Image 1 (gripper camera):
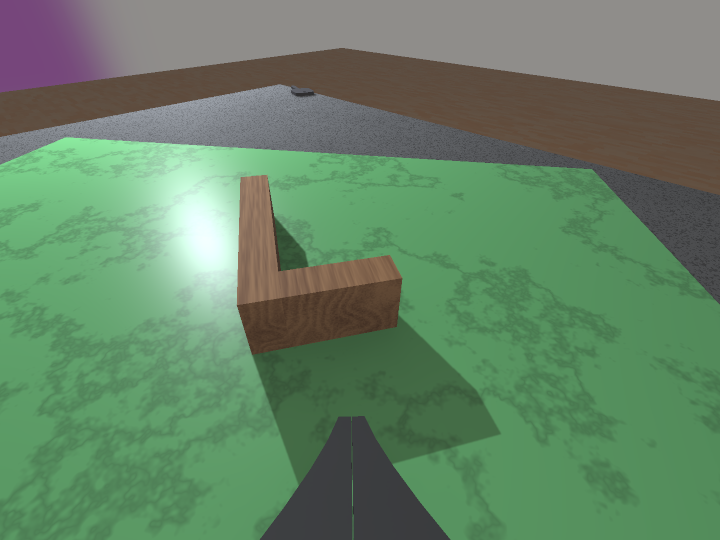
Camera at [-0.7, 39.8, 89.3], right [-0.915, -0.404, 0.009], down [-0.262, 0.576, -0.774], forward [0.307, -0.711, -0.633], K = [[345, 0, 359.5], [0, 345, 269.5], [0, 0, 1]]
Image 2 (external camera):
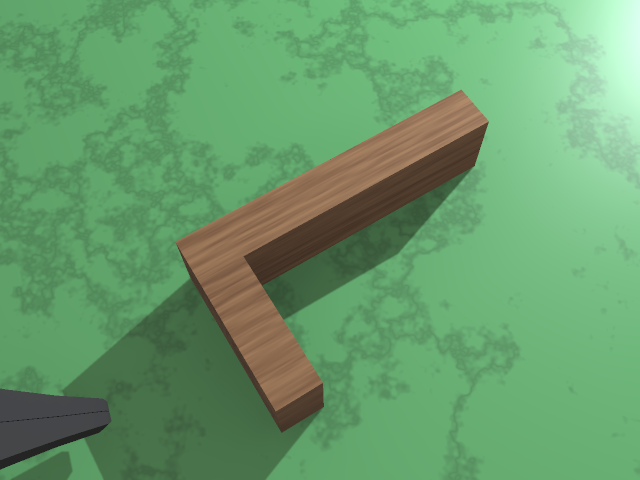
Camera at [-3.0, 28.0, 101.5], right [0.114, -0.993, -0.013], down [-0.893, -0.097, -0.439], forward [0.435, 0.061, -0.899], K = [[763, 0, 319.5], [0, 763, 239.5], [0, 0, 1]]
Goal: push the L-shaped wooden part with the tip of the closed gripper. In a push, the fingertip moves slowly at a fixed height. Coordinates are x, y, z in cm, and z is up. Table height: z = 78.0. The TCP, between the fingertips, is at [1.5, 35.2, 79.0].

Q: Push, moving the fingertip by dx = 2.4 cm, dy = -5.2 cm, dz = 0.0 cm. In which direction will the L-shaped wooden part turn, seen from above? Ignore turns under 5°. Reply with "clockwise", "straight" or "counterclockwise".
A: counterclockwise

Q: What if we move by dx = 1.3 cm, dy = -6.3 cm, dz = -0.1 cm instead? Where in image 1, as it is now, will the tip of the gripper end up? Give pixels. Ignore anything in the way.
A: [384, 288]

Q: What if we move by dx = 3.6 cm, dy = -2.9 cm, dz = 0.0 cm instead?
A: [299, 323]
